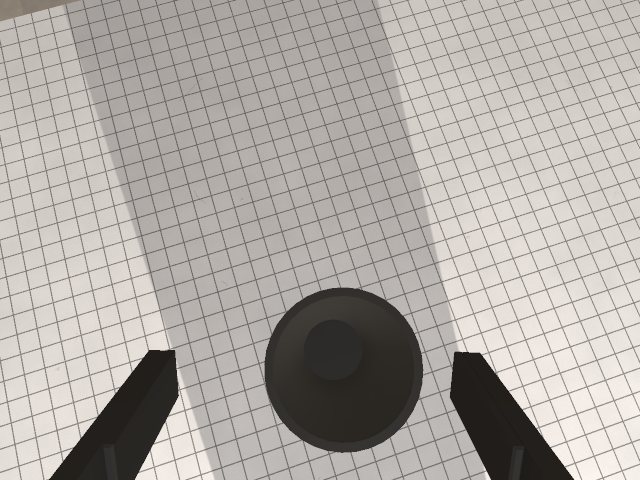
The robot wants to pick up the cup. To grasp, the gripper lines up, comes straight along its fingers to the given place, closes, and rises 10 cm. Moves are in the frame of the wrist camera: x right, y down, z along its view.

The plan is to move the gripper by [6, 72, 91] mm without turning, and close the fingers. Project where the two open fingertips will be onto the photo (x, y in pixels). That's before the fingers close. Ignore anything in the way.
[251, 458] and [406, 459]

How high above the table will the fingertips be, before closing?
47 mm

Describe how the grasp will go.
The fingers miss it, and close on air.
